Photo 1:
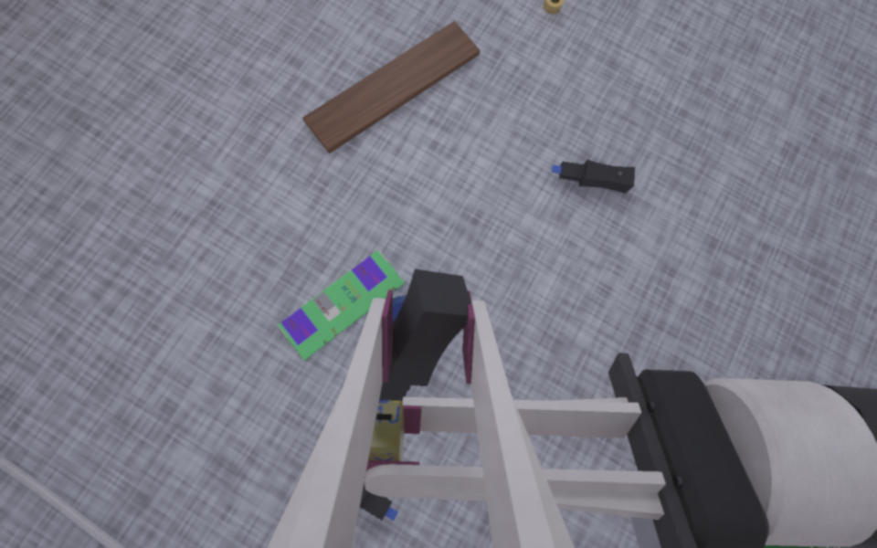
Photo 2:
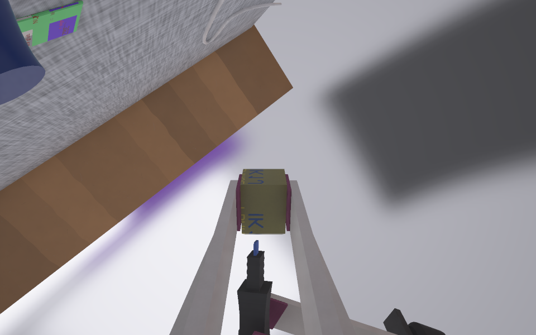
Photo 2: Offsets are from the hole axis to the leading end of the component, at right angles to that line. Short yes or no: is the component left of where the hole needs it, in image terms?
Yes
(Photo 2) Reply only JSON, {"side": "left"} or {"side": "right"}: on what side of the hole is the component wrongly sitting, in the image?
{"side": "left"}
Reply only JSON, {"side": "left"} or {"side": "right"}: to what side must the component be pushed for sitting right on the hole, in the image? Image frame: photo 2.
{"side": "right"}
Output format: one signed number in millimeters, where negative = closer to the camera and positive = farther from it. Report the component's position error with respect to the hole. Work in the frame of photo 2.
0.7
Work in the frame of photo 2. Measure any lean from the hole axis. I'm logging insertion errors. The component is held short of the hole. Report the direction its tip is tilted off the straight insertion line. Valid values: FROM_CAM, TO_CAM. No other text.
FROM_CAM
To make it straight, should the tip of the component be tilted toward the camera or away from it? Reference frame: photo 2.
The tip should be tilted 20.5° toward the camera.
